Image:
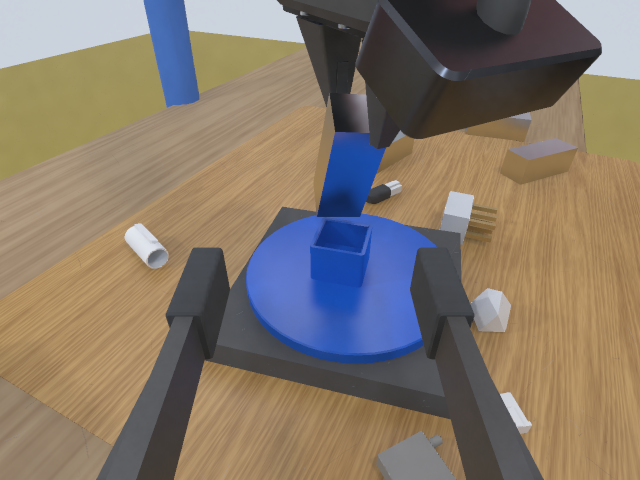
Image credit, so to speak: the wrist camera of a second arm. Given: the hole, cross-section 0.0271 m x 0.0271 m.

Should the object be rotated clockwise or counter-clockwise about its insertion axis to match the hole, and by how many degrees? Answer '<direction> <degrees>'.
clockwise 21

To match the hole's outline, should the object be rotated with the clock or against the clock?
with

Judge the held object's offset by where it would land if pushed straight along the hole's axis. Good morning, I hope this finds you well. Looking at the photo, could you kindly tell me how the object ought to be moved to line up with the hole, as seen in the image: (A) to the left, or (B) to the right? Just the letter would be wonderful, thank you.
B

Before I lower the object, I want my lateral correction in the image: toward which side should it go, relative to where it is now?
The right.

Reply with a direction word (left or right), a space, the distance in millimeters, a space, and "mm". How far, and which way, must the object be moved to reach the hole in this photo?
right 5 mm

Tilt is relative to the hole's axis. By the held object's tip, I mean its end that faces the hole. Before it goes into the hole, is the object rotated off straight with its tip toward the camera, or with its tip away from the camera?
It's rotated with its tip away from the camera.

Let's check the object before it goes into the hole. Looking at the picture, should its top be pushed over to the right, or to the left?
Left

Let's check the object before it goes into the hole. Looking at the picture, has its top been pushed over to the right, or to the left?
Right

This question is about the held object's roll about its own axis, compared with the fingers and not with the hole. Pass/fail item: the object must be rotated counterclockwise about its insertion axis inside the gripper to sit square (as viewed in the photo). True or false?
True

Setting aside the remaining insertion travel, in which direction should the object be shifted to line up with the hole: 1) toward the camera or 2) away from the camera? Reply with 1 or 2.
1

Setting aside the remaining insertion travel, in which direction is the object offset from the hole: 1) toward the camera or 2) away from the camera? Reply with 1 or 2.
2
